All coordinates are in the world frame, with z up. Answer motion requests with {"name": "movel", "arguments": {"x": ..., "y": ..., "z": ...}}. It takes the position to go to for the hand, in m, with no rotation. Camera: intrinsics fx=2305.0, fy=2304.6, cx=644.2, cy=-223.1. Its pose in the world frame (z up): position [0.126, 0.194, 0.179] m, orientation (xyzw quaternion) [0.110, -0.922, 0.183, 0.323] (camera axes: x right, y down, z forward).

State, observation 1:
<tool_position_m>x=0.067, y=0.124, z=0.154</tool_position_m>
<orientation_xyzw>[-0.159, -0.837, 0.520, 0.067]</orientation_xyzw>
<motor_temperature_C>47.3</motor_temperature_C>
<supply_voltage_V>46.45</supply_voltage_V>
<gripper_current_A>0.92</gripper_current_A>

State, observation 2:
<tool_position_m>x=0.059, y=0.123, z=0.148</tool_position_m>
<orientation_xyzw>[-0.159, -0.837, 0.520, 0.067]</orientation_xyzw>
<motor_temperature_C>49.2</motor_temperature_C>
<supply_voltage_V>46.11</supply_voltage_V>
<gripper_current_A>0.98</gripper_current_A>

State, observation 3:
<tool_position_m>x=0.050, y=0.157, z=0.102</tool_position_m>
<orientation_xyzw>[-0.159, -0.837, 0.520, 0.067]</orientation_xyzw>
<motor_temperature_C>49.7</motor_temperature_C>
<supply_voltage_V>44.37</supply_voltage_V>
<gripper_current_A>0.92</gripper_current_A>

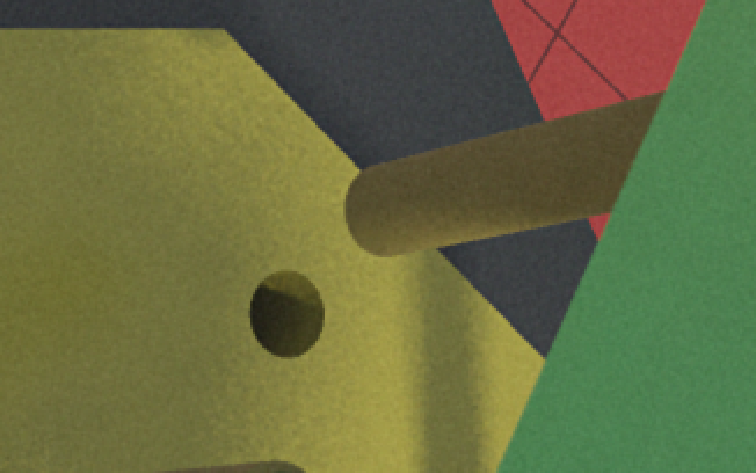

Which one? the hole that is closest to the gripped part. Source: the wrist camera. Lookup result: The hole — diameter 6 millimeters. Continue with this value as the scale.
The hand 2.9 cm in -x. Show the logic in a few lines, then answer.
Now at x=0.050, y=0.157, z=0.102
Move by x=-0.029, y=0.000, z=0.000
x: 0.050 - 0.029 = 0.021
y: 0.157 + 0.000 = 0.157
z: 0.102 + 0.000 = 0.102
=> {"name": "movel", "arguments": {"x": 0.021, "y": 0.157, "z": 0.102}}

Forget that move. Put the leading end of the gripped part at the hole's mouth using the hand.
{"name": "movel", "arguments": {"x": 0.044, "y": 0.160, "z": 0.083}}

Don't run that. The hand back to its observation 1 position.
{"name": "movel", "arguments": {"x": 0.067, "y": 0.124, "z": 0.154}}
